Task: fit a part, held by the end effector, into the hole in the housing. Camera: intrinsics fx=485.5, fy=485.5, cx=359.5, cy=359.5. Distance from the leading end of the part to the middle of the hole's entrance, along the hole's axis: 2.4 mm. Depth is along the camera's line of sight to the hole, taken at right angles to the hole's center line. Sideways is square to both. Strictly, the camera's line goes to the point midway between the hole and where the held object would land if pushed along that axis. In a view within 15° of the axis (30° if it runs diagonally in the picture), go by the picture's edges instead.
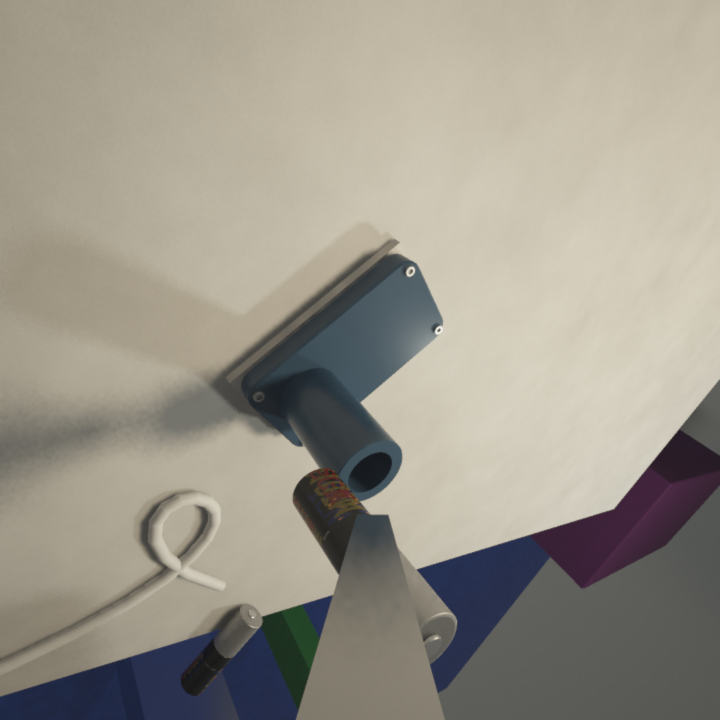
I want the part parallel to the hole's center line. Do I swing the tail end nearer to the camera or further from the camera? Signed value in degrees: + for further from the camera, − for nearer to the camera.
7
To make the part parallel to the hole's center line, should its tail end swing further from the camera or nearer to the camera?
further
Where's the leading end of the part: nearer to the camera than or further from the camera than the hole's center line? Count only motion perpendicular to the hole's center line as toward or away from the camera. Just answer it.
nearer
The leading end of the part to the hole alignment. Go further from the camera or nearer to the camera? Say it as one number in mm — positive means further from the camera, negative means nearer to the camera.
14.8
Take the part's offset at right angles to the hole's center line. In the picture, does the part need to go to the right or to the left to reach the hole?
It needs to go to the right.
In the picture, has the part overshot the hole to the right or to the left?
It has overshot to the left.
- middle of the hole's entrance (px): (370, 472)
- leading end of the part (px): (316, 490)
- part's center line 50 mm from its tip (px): (394, 597)
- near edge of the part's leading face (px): (304, 475)
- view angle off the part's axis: 45°
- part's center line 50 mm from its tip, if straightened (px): (394, 613)
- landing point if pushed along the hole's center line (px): (313, 485)
